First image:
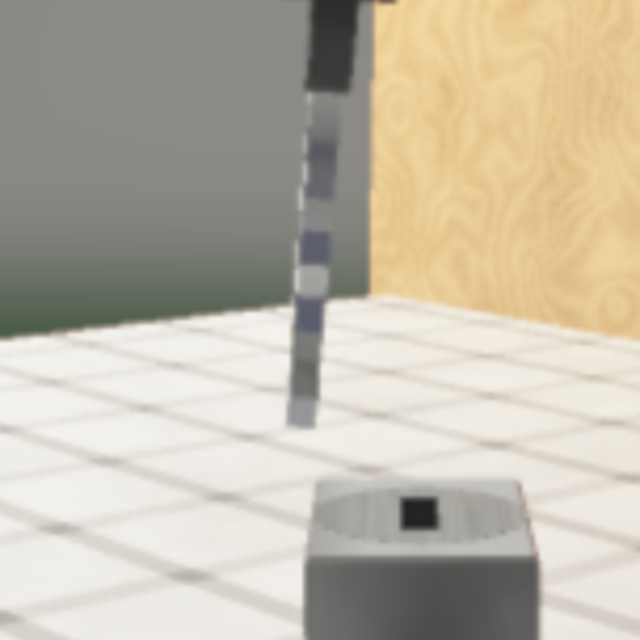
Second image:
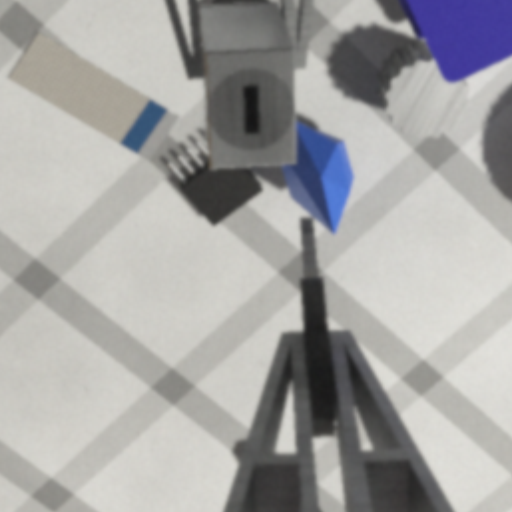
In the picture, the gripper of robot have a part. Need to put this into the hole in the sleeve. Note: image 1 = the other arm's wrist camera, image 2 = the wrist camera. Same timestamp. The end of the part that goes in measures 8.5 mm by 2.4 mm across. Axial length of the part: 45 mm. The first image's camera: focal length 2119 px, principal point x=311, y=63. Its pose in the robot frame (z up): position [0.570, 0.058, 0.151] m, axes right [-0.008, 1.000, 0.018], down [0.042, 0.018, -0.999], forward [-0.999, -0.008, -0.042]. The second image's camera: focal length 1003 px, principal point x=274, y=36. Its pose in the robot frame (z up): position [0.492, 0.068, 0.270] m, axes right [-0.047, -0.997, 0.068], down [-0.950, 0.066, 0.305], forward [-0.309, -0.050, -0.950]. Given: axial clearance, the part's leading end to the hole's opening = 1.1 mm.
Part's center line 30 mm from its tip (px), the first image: x=330, y=40
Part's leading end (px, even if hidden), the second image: x=307, y=230

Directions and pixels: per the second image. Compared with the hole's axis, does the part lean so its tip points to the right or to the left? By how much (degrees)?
Right, 5.0°

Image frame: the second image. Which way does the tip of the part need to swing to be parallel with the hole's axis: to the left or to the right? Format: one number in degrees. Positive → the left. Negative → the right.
+5.0
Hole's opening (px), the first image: x=419, y=514
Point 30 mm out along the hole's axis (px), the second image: x=267, y=190

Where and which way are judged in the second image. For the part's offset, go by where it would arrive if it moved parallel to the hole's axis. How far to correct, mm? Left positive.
4.4 mm

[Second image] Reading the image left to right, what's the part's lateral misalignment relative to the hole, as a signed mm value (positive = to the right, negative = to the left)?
+4.4 mm
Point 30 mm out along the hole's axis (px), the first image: x=415, y=66

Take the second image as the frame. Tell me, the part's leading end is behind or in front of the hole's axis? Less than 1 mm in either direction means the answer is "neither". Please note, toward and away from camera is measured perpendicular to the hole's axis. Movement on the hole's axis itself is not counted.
Behind

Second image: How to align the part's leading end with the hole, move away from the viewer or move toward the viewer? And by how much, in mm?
Toward, 23.7 mm
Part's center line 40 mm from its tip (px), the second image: x=318, y=375
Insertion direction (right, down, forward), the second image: [-0.10, -0.30, 0.95]
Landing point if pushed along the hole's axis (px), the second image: x=306, y=227
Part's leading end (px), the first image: x=299, y=425
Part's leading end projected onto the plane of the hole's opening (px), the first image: x=300, y=439
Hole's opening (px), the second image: x=251, y=109
